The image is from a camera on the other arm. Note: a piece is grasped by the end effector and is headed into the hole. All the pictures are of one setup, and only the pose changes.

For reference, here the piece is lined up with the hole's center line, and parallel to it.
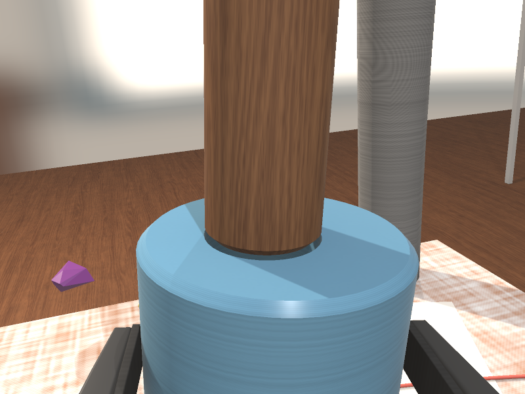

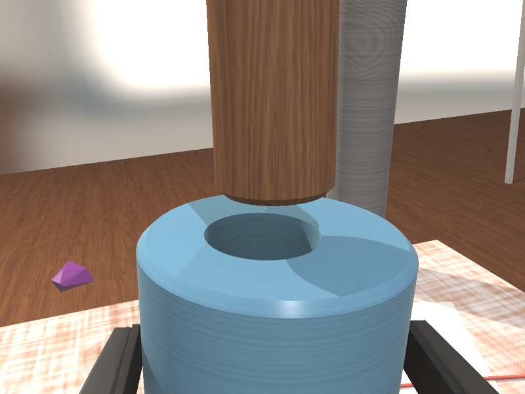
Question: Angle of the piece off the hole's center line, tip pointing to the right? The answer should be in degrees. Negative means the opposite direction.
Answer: 3
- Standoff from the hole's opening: 11.3 mm

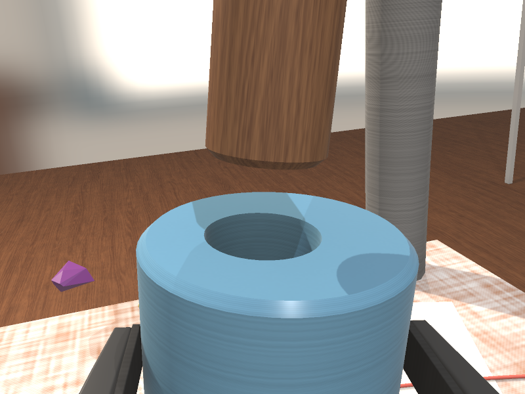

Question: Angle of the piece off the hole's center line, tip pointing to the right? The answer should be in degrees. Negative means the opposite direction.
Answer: -3
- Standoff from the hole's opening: 19.2 mm

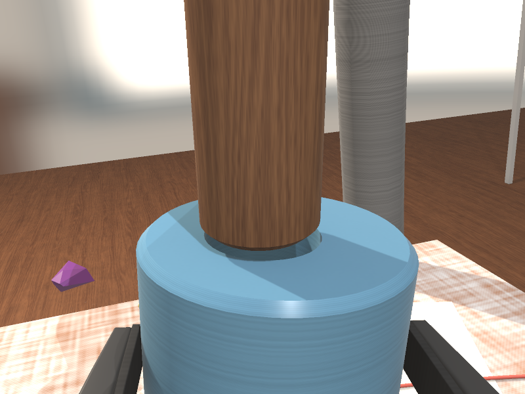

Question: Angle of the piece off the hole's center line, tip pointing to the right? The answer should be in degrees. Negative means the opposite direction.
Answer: 2
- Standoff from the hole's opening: 3.5 mm

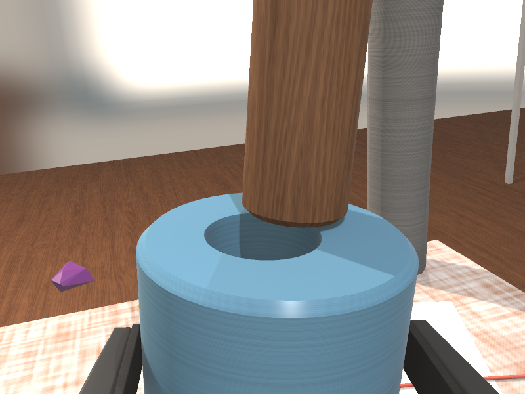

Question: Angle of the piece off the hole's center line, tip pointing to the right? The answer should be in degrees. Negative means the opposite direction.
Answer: -2
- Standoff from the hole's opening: 0.9 mm

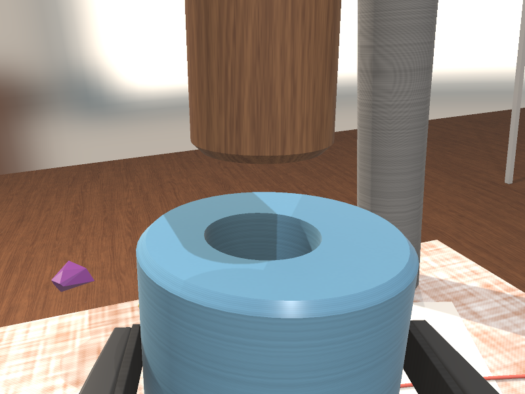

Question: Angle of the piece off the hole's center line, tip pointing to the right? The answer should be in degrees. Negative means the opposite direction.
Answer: 2
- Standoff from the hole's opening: 25.0 mm

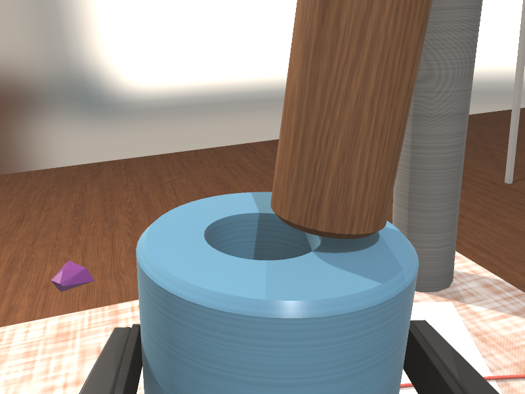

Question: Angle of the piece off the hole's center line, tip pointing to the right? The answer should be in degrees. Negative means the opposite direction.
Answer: -5
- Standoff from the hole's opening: 3.7 mm

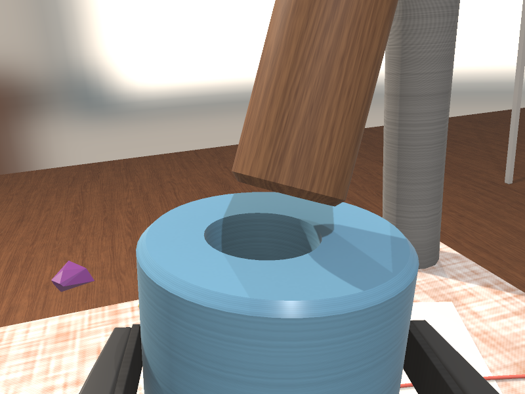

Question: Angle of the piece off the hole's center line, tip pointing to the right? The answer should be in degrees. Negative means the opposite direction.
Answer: -12
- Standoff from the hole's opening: 9.9 mm
